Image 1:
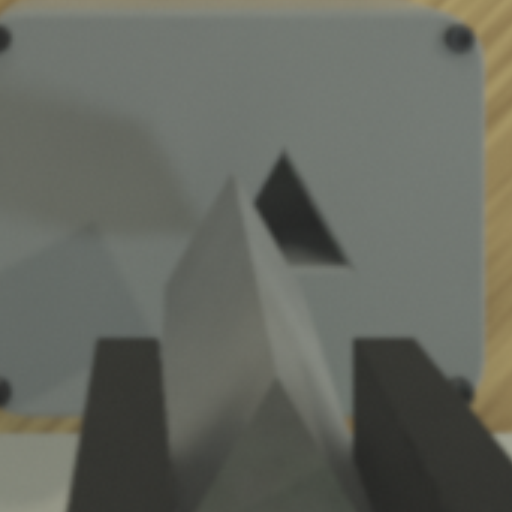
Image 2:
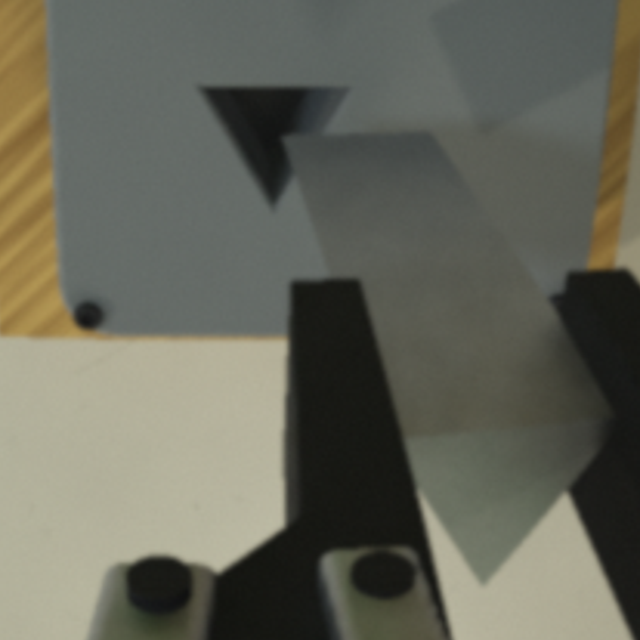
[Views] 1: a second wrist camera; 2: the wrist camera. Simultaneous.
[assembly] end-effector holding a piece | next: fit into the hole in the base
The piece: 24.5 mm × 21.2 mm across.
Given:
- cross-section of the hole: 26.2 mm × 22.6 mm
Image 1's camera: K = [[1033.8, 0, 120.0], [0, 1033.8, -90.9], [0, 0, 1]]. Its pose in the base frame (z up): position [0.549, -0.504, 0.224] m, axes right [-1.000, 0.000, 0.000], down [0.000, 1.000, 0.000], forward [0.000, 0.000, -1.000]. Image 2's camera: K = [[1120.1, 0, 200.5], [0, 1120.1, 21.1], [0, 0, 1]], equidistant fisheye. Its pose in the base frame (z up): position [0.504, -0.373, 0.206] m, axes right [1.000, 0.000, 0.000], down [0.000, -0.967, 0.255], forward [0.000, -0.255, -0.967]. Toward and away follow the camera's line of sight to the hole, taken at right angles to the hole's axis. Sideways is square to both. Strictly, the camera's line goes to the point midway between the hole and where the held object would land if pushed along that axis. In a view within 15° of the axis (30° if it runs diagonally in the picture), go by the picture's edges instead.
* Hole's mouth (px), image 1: [282, 229]
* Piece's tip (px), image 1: [232, 248]
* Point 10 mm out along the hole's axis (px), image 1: [291, 246]
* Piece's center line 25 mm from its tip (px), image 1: [241, 300]
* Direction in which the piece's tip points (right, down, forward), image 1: [0.05, 0.00, 1.00]
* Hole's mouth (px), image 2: [277, 128]
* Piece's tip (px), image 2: [354, 174]
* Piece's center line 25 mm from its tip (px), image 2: [386, 240]
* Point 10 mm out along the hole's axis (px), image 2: [281, 149]
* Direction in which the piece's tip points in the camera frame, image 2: [-0.05, -0.25, 0.97]
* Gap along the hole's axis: 17 mm
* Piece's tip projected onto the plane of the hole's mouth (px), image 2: [342, 138]
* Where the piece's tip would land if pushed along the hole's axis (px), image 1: [223, 220]

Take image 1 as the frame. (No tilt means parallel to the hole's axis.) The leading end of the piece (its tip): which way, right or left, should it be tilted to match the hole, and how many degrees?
Left, 3°

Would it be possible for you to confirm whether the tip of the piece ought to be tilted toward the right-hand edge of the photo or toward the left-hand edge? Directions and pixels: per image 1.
It ought to be tilted toward the left-hand edge.

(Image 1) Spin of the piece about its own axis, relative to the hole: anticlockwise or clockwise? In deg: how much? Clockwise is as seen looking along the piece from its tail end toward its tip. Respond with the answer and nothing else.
0°

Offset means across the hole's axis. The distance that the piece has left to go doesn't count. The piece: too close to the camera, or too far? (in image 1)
Too close
